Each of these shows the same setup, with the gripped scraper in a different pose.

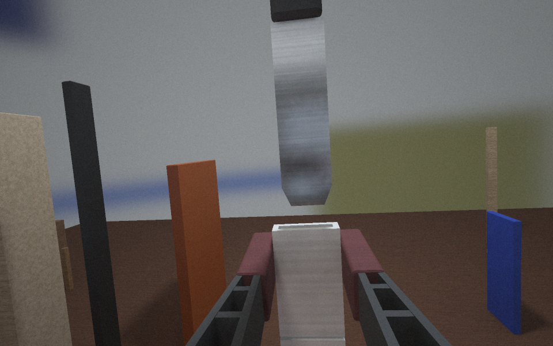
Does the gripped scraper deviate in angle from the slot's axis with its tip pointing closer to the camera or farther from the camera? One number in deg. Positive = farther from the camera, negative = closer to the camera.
0

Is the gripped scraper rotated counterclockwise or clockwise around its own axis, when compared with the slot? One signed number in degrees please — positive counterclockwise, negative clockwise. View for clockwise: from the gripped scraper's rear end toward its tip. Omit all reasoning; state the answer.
0

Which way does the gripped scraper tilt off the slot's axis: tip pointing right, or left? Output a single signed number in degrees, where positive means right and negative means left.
0

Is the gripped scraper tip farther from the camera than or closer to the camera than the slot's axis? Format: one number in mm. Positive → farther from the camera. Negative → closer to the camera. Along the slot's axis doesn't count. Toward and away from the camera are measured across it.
5.4

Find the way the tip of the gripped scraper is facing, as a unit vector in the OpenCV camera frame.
[0.07, 0.99, 0.11]

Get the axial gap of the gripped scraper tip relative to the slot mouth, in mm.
7.4

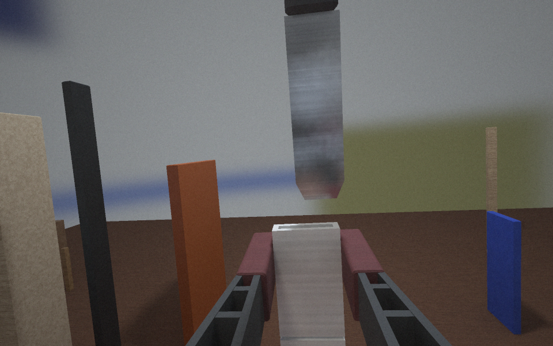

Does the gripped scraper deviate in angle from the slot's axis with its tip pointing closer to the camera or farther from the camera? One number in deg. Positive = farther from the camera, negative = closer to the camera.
7

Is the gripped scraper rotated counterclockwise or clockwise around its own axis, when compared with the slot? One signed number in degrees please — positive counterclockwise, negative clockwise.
1

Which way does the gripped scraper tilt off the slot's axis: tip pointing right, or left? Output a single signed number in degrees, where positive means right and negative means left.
0

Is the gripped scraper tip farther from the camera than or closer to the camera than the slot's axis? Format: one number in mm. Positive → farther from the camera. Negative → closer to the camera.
11.4

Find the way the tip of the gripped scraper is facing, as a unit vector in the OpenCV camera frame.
[0.09, 0.97, 0.23]

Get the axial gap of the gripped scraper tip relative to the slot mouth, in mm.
8.6
